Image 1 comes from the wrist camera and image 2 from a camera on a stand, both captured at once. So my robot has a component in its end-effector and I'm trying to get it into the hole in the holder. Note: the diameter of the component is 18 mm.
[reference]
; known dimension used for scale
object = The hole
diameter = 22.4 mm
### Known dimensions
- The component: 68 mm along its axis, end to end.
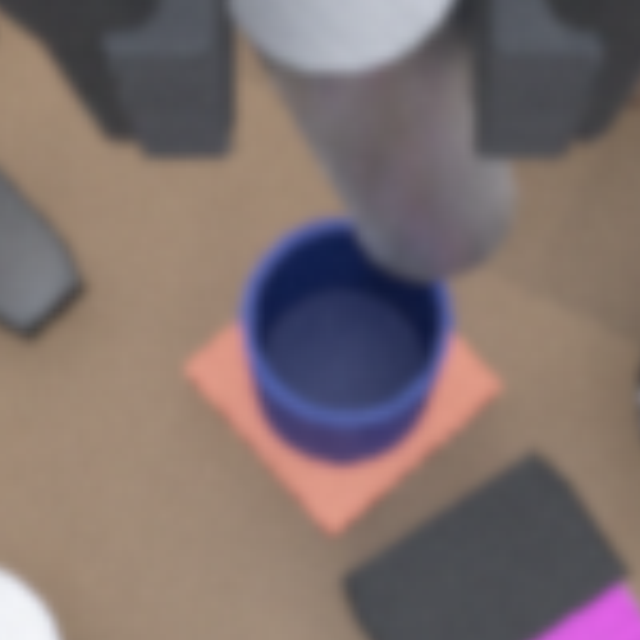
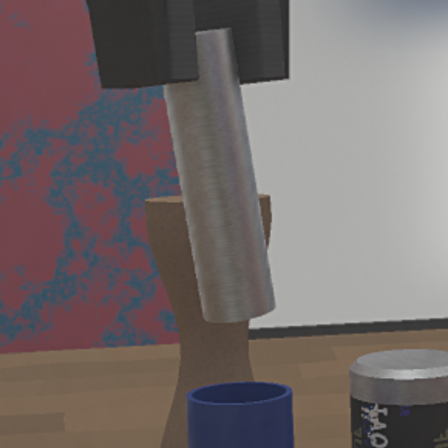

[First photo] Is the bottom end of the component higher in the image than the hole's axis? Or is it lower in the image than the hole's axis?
higher

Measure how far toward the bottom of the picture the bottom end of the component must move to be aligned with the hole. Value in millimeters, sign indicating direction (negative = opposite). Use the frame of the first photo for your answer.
10

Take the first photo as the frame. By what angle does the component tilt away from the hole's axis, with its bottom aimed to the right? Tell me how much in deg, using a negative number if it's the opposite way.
9

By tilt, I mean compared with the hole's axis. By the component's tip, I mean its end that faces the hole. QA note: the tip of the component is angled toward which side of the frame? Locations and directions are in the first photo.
Right

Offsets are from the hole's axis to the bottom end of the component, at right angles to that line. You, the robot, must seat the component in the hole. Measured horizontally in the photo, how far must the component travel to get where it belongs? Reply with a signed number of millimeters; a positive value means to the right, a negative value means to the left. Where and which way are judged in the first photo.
-9 mm

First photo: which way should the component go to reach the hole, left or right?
left
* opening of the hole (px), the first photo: [347, 319]
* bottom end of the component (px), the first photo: [434, 201]
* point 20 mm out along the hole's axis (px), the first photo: [349, 280]
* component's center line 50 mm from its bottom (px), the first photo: [373, 43]
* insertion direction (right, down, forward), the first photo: [-0.02, 0.19, 0.98]
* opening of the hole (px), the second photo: [239, 392]
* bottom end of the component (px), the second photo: [239, 311]
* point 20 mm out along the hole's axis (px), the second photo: [235, 309]
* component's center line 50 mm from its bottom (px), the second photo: [205, 110]
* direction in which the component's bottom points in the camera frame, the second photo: [0.14, 0.97, 0.22]
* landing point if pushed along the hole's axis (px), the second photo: [242, 380]
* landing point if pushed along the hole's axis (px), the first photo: [425, 241]
